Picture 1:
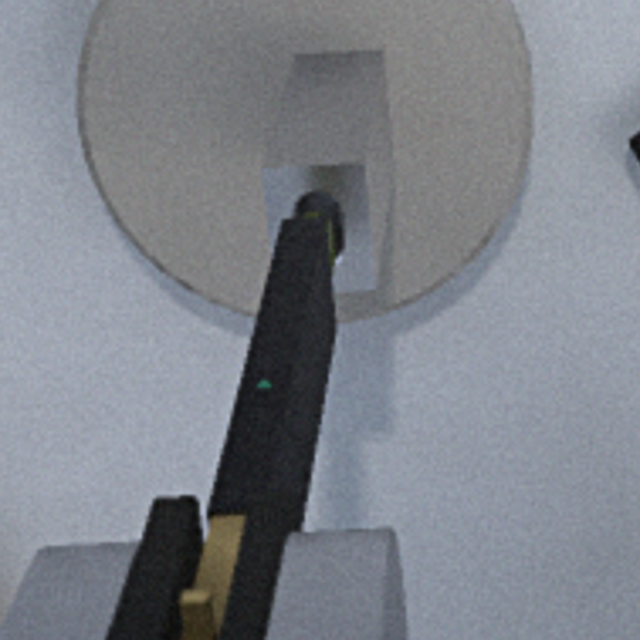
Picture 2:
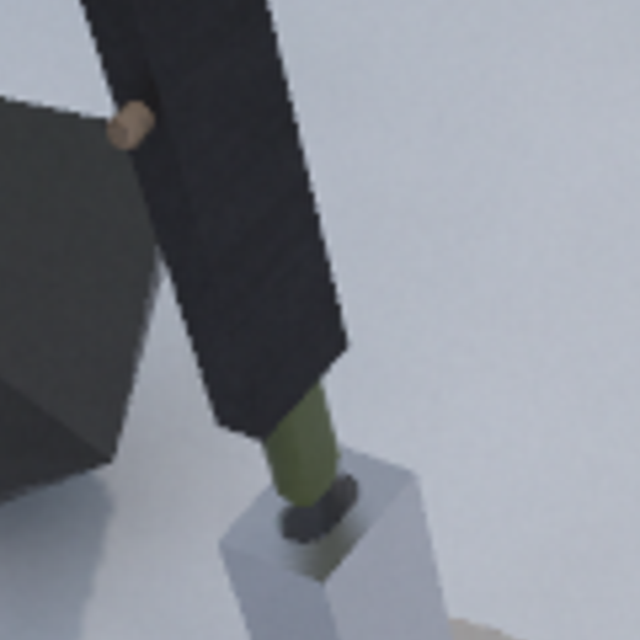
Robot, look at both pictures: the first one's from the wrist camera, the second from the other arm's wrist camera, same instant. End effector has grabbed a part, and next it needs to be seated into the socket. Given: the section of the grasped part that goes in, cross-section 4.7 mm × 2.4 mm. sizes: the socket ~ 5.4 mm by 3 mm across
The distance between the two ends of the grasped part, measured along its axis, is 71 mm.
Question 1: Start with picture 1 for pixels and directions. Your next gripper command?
It's lined up and straight, so guide it straight in.
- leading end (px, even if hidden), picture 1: (317, 237)
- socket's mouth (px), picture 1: (319, 230)
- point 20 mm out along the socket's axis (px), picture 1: (296, 339)
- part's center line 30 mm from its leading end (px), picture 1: (280, 415)
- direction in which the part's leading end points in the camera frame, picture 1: [0.00, -0.42, 0.91]
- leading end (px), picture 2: (312, 486)
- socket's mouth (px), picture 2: (317, 507)
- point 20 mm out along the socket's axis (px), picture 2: (232, 199)
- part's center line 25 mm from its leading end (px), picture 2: (197, 73)
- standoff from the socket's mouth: 2 mm
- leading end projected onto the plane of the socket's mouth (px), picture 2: (317, 507)
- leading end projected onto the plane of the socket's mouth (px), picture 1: (319, 230)
